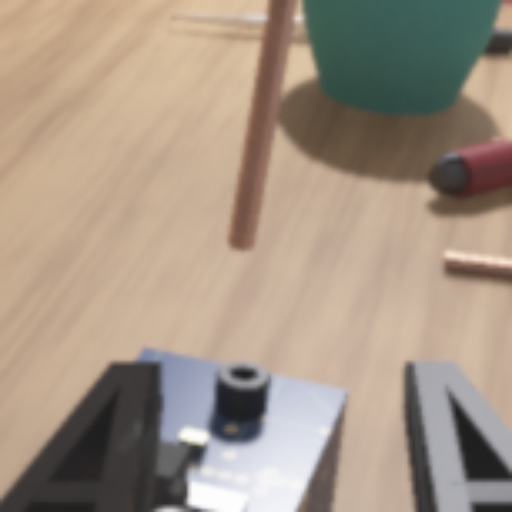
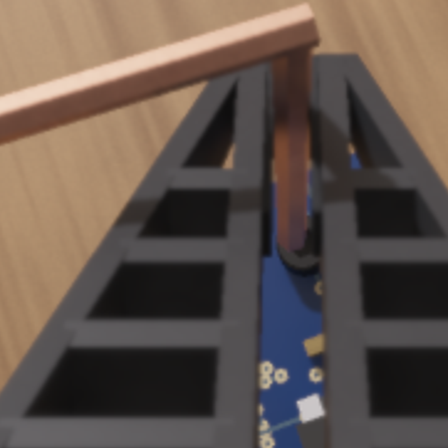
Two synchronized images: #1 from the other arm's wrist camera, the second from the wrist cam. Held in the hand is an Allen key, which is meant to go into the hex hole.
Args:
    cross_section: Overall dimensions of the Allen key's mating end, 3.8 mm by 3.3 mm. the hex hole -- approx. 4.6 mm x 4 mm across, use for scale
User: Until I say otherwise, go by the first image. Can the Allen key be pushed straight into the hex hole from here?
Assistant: Not yet. Swing the Allen key's upper end 4 degrees left, pivoting on its tip. Move the Allen key 2.1 mm right and 2.9 mm away from the camera. Then slide it straight in.
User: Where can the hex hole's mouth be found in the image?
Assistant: (243, 373)
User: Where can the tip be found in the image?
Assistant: (240, 246)
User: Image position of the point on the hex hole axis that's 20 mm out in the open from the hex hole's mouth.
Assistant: (256, 245)
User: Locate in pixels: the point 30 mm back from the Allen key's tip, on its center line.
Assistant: (277, 33)
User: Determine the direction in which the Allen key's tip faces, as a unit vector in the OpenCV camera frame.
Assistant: [-0.17, 0.90, 0.41]
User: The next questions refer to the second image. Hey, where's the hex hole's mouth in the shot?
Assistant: (302, 242)
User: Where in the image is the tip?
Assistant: (292, 238)
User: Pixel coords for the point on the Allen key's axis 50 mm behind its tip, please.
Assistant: (292, 117)
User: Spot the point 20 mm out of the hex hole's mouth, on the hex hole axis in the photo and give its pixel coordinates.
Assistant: (293, 211)
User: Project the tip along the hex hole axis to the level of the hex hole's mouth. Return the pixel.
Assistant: (301, 267)
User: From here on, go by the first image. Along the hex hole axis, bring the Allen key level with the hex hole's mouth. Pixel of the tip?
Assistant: (227, 383)
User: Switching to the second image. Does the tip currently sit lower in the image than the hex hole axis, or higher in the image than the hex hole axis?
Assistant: lower
